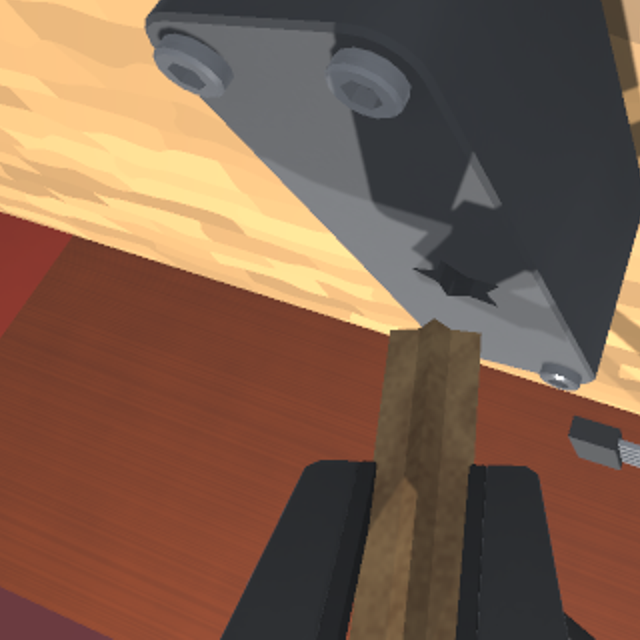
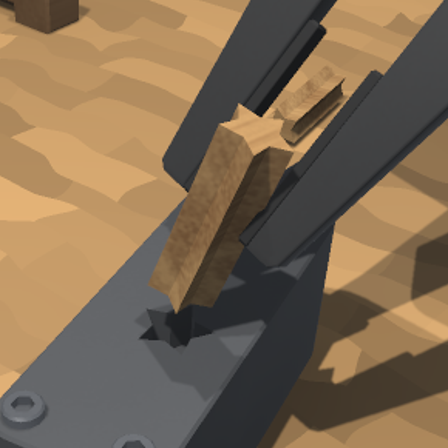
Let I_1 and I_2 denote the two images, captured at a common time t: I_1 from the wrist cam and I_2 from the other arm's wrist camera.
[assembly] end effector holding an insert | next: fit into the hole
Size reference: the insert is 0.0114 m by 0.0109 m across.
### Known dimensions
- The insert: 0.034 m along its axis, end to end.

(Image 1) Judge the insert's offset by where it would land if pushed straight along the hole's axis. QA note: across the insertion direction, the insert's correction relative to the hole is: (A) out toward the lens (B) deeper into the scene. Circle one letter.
B
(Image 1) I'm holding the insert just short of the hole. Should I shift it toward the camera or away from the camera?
I should shift it away from the camera.
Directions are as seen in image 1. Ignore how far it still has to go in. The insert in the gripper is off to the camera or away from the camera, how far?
To the camera, 1 mm.
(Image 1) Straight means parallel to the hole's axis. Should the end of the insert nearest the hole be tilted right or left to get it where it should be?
right
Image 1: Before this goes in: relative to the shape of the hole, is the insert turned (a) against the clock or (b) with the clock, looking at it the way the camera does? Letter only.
b
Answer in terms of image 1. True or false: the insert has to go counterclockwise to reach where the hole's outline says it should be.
True.
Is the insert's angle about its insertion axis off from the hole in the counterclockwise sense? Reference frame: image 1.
No.
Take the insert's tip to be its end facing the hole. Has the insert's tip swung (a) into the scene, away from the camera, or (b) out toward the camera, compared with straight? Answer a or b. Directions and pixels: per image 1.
a
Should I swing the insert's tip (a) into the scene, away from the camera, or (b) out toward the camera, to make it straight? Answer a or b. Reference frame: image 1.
b
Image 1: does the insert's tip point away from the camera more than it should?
yes
